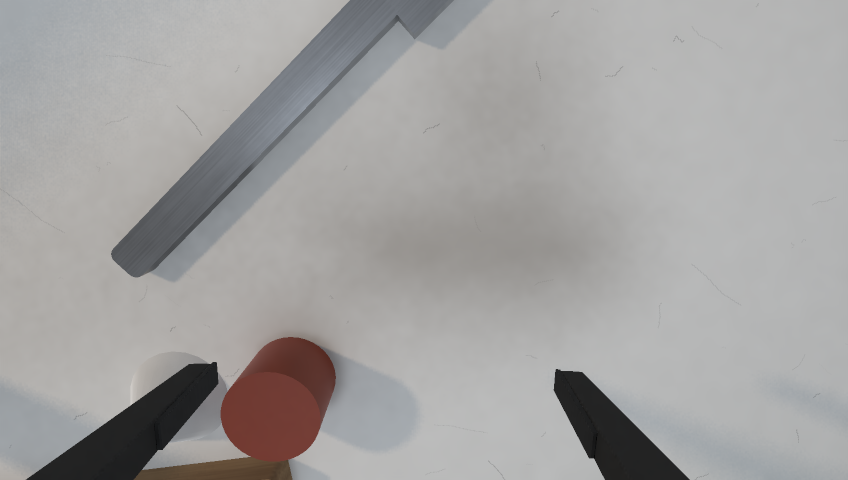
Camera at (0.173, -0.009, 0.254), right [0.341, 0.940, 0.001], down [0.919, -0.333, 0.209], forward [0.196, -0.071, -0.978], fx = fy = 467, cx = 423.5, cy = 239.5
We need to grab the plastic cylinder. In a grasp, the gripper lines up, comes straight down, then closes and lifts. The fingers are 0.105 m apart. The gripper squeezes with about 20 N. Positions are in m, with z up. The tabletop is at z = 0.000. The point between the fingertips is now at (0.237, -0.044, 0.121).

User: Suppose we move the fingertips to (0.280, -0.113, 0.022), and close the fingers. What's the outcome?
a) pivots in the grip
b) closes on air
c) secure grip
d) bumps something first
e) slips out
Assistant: c
